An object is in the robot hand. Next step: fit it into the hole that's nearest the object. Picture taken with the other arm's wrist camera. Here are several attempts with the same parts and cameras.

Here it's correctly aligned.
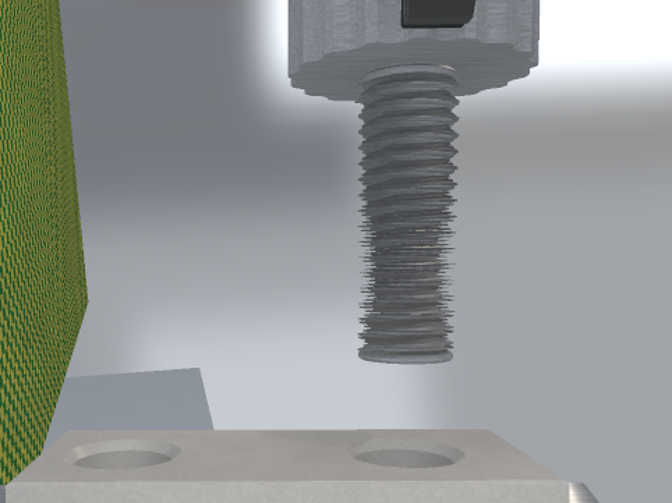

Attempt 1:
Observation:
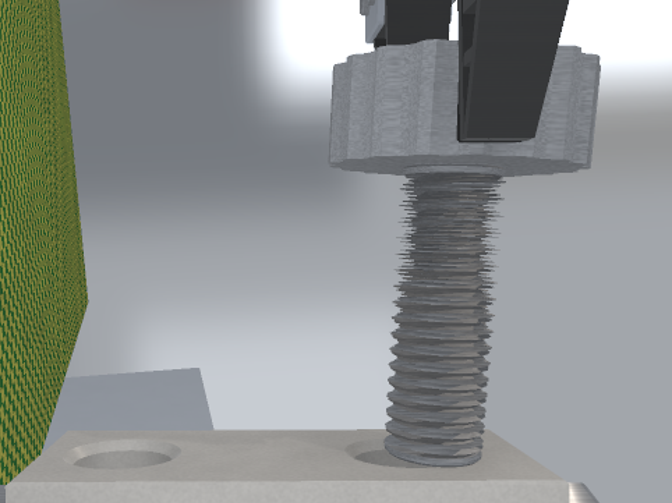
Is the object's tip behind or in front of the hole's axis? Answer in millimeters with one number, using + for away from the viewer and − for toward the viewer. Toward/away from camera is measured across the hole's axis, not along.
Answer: -2.5

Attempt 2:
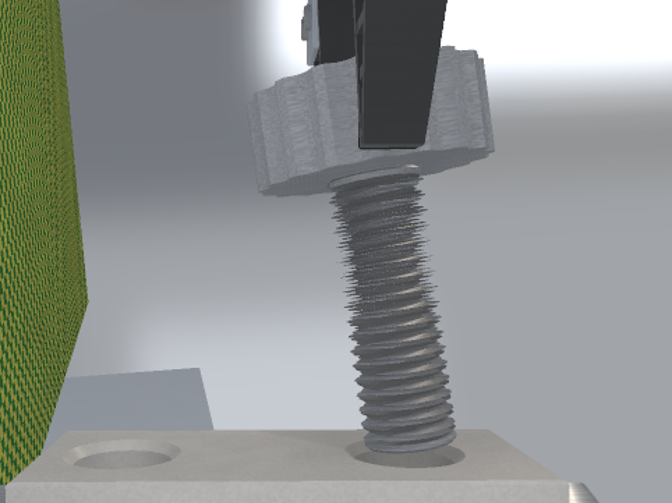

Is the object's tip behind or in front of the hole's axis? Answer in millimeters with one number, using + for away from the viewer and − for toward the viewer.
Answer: +3.4
